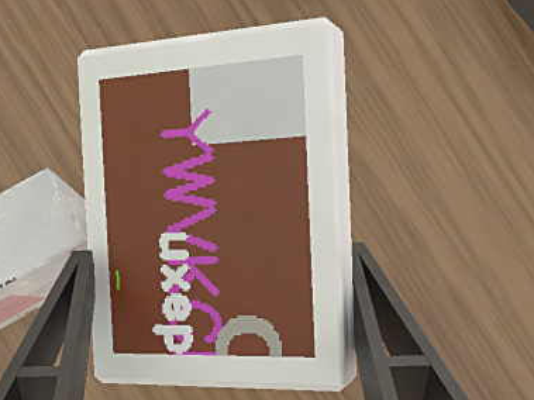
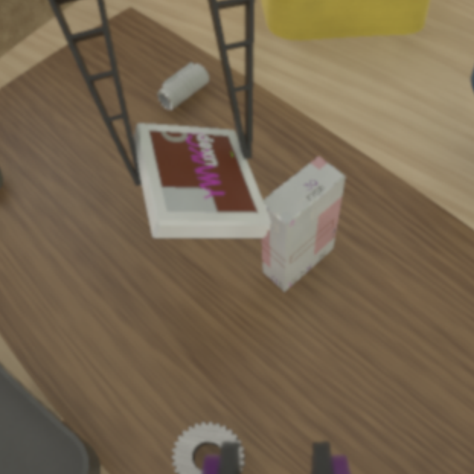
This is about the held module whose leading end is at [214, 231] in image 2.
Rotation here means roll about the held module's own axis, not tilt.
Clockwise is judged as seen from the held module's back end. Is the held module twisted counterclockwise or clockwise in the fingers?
Counterclockwise
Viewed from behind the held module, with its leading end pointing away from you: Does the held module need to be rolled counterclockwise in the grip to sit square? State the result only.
No
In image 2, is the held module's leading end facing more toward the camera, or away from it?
Toward
